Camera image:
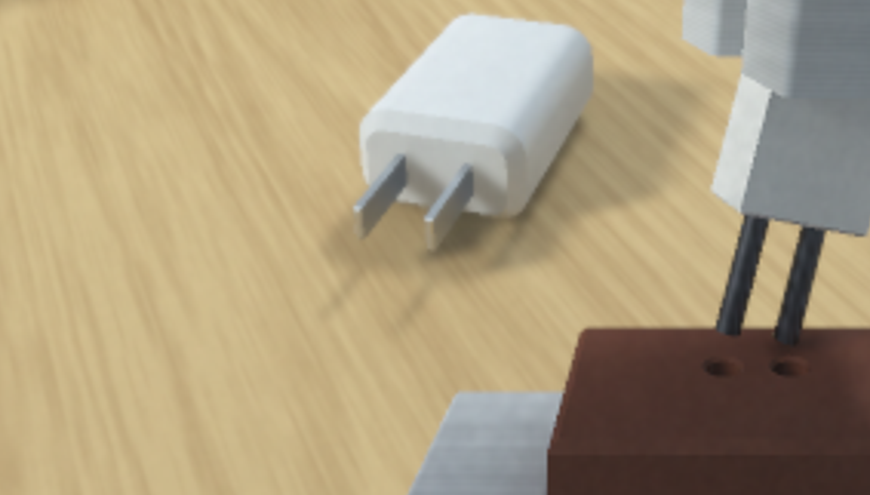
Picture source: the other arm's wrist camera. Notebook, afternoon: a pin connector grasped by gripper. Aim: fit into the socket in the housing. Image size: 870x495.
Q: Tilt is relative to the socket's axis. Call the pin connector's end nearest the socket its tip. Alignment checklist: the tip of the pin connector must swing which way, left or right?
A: right
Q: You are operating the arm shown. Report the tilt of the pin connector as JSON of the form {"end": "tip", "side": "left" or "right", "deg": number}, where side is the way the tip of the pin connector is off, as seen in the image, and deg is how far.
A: {"end": "tip", "side": "left", "deg": 15}
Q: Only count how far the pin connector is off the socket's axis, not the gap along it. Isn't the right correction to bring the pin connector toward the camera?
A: Yes
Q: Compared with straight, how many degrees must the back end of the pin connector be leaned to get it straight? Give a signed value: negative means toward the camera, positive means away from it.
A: -10°
